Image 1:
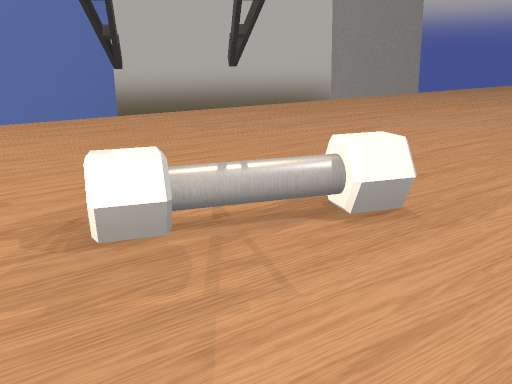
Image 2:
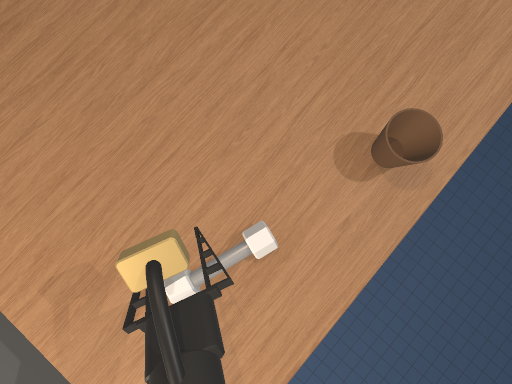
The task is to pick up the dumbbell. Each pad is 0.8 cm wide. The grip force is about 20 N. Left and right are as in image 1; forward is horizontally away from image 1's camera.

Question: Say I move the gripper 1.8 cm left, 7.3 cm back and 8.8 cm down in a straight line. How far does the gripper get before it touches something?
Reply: About 7.7 cm
